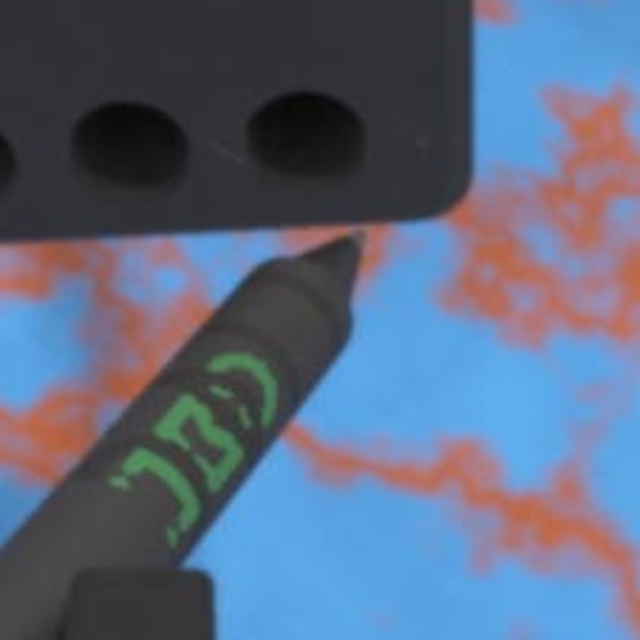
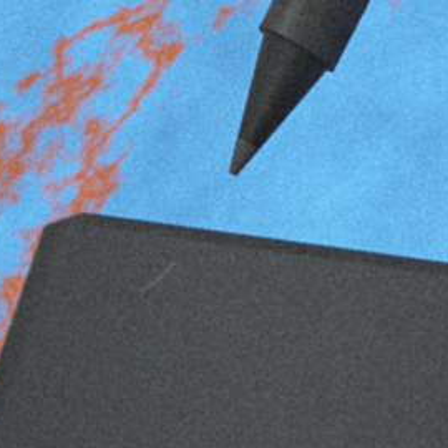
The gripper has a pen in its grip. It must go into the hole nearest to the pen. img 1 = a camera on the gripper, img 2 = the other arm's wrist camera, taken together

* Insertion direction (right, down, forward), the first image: [-0.01, -0.76, 0.64]
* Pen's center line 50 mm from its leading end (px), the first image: [116, 530]
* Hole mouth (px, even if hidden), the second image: [240, 294]
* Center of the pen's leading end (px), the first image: [360, 234]
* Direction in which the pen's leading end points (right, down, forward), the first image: [0.34, -0.55, 0.76]
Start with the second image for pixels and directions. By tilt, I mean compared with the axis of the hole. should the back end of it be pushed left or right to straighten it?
left
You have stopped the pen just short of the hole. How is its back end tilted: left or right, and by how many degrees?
Right, 11°
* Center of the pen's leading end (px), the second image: [232, 174]
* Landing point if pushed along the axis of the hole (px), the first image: [357, 134]
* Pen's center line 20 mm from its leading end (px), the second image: [311, 19]
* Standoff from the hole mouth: 14 mm
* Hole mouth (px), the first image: [305, 145]
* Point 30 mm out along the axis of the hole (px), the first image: [306, 370]
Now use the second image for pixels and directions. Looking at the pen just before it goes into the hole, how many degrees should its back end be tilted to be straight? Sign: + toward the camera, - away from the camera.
-22°
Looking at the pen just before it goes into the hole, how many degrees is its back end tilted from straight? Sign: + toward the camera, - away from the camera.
+22°
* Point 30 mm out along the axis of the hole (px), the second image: [306, 66]
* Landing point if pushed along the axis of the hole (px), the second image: [199, 285]
